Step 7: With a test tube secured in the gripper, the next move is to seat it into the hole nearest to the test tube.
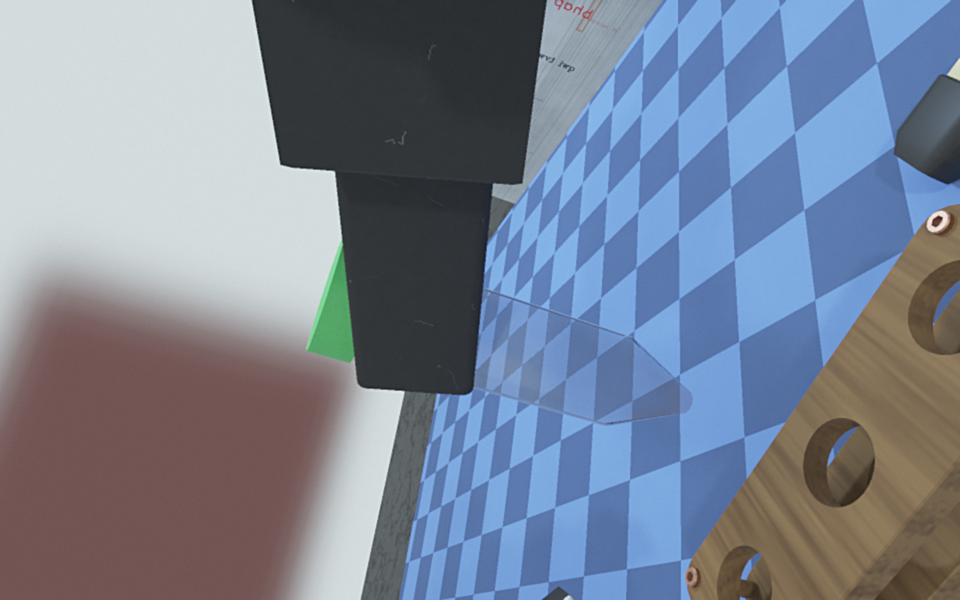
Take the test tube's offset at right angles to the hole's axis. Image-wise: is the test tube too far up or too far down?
Too far up
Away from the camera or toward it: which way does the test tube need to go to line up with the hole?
toward
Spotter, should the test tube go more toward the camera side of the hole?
Yes
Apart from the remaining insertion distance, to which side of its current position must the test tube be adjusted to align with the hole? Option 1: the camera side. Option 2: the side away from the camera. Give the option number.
1
